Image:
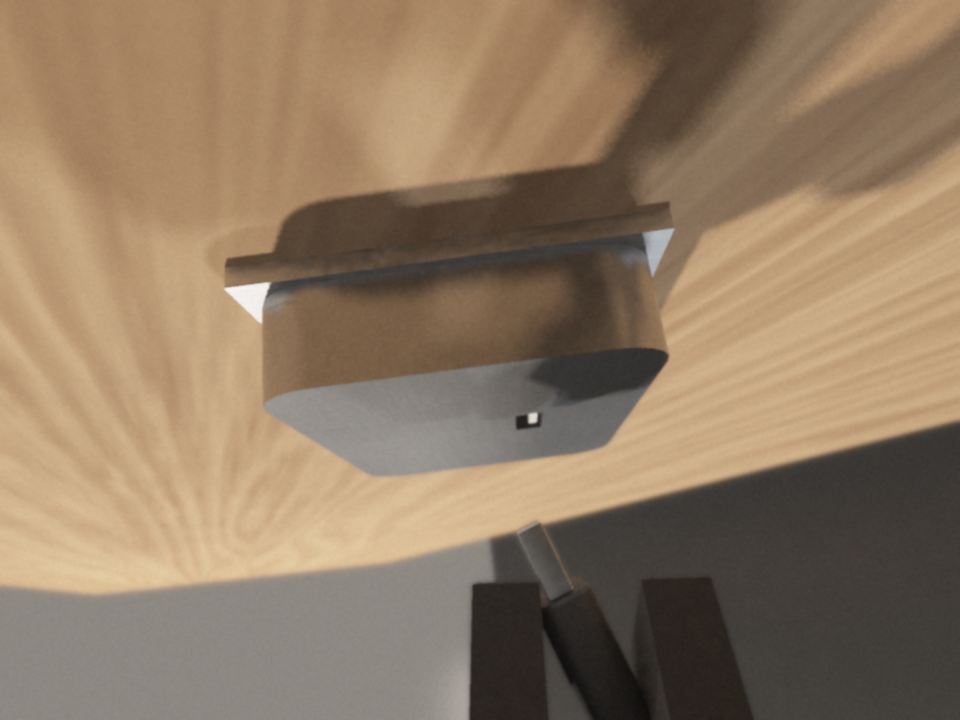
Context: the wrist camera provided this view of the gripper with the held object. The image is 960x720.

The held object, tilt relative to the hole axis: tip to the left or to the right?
left

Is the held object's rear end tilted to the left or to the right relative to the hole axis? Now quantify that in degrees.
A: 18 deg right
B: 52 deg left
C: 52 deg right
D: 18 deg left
A

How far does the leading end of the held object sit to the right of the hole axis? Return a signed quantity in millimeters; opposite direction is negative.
-2.8

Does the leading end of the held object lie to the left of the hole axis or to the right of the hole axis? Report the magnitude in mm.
2.8 mm left

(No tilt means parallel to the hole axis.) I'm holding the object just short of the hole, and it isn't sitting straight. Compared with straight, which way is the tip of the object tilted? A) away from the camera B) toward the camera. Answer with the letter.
B

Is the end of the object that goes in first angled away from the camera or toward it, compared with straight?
toward

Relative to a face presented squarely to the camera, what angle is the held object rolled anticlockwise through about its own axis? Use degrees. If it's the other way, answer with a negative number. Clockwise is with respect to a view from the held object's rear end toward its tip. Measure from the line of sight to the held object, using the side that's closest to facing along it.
-1

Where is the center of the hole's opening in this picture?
[528, 421]

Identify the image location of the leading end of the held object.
[527, 525]

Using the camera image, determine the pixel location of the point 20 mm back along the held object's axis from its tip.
[580, 637]

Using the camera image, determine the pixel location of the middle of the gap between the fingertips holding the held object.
[587, 615]

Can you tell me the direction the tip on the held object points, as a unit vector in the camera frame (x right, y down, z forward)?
[-0.43, -0.88, 0.21]

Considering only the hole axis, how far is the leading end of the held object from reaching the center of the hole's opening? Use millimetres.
18.2 mm

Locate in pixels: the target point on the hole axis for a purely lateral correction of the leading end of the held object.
[543, 523]

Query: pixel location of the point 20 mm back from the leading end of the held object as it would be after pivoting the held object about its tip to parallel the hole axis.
[544, 650]

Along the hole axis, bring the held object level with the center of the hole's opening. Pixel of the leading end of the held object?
[513, 422]
